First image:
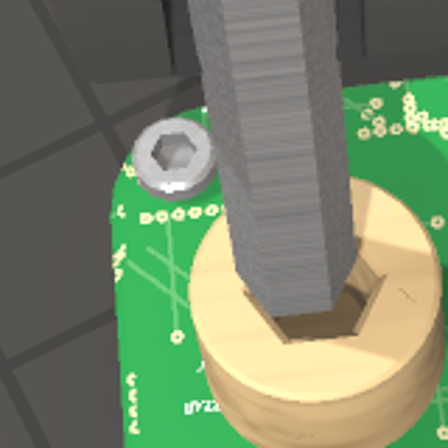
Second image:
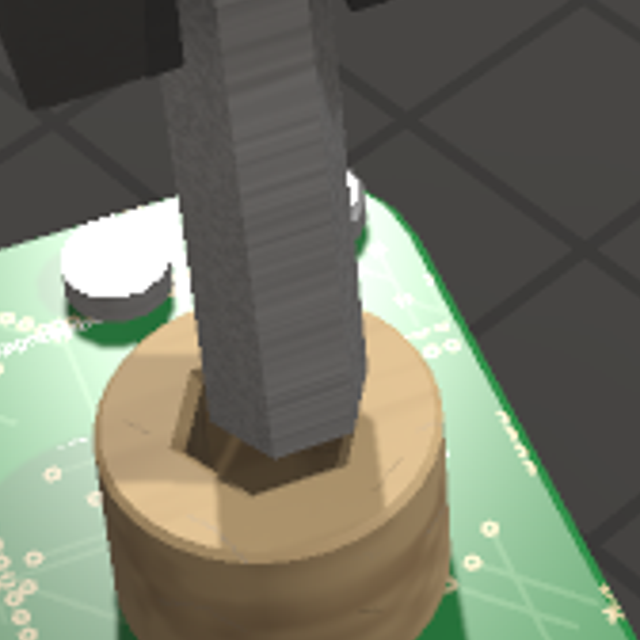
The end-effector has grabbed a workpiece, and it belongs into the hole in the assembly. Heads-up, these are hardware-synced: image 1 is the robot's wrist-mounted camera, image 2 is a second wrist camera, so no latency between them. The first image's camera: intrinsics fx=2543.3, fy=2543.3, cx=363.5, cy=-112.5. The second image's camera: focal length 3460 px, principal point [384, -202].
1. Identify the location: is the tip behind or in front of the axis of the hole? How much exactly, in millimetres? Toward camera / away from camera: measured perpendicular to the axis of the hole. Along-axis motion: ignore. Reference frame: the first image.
0.5 mm behind
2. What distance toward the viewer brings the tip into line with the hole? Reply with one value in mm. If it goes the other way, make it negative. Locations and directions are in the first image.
0.5
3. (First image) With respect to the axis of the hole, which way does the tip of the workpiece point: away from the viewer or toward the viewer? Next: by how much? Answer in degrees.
1° away
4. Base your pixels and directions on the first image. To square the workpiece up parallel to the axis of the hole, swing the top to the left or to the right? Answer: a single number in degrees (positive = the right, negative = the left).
-1
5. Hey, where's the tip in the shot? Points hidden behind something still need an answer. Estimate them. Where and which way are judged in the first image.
[297, 269]
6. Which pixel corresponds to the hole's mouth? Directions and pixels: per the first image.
[314, 281]
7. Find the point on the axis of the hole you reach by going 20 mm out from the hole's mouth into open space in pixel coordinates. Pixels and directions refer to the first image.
[294, 142]
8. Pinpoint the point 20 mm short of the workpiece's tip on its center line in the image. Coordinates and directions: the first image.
[278, 133]
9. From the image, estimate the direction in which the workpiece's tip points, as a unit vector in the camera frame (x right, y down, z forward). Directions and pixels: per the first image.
[0.04, 0.56, 0.83]
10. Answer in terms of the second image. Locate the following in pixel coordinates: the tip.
[290, 401]
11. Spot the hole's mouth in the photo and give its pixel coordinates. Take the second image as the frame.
[267, 417]
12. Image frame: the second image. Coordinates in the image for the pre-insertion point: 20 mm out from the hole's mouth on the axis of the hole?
[238, 141]
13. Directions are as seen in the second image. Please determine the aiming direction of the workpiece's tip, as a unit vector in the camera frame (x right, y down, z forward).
[0.07, 0.78, 0.62]
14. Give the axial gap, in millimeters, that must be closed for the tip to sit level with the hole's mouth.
1.2 mm
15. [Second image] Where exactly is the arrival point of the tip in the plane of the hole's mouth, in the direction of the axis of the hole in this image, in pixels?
[291, 417]
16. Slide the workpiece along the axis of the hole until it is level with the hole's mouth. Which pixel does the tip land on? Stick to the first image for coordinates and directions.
[298, 277]
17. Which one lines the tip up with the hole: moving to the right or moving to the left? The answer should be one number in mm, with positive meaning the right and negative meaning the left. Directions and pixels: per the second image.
-1.2
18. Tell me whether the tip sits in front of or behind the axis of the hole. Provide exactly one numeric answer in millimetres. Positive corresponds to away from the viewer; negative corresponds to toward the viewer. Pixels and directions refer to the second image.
-0.2
